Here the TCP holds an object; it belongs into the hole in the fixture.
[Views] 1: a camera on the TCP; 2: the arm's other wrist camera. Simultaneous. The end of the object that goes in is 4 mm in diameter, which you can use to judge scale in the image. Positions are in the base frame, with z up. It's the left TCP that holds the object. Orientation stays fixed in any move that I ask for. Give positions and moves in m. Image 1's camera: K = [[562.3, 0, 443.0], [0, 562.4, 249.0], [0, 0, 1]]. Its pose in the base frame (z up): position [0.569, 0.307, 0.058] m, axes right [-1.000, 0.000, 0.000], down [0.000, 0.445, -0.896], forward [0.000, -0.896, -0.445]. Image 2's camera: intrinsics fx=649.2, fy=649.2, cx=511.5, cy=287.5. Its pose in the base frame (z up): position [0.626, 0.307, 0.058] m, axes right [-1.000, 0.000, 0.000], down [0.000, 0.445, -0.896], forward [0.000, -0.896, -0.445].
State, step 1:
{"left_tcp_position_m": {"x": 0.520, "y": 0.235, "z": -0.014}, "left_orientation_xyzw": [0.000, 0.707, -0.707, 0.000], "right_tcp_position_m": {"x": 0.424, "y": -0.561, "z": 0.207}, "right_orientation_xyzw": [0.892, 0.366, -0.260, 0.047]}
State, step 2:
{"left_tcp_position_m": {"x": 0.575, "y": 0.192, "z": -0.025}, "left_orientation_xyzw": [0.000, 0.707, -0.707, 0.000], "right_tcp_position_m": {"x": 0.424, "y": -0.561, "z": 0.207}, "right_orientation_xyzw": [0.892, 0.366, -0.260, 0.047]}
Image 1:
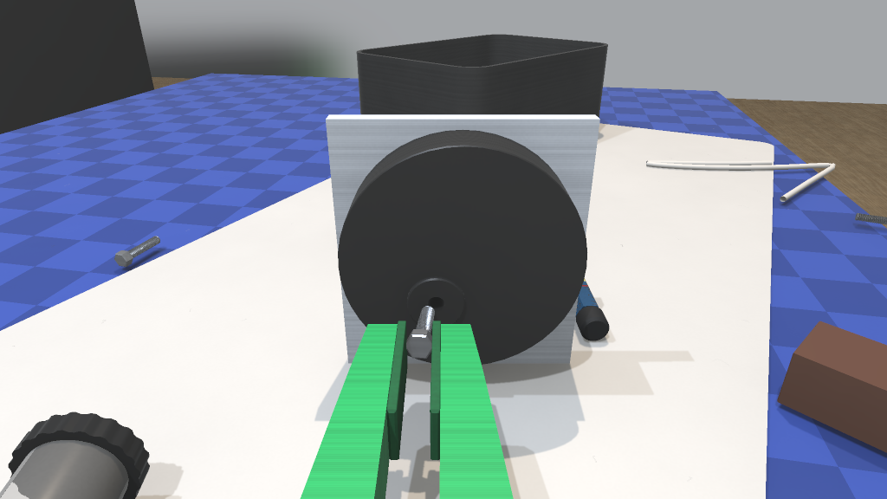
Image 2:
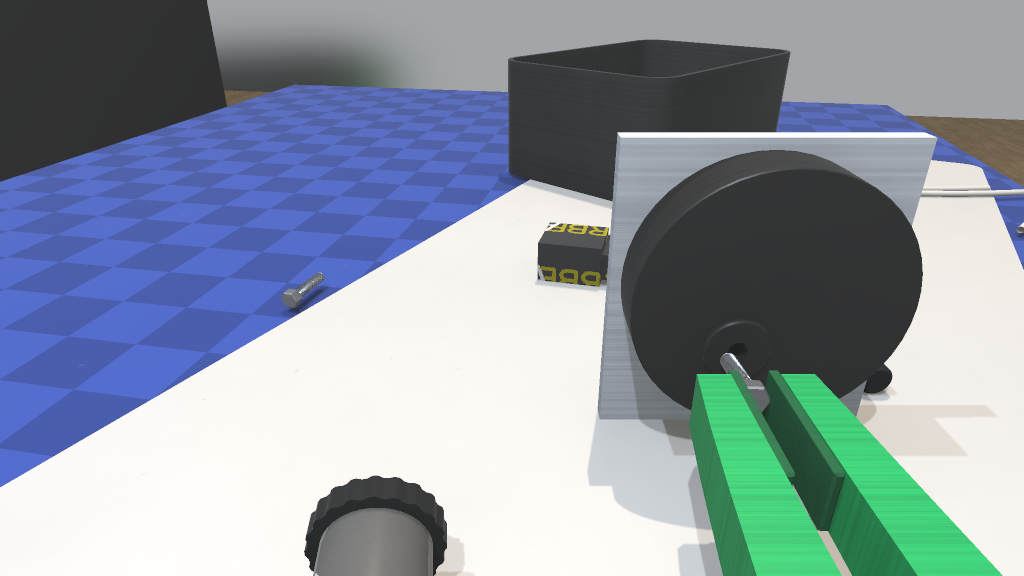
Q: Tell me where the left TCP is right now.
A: {"x": 0.575, "y": 0.192, "z": -0.025}
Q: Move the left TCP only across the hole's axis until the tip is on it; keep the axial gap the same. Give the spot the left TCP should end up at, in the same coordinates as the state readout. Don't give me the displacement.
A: {"x": 0.573, "y": 0.192, "z": -0.023}
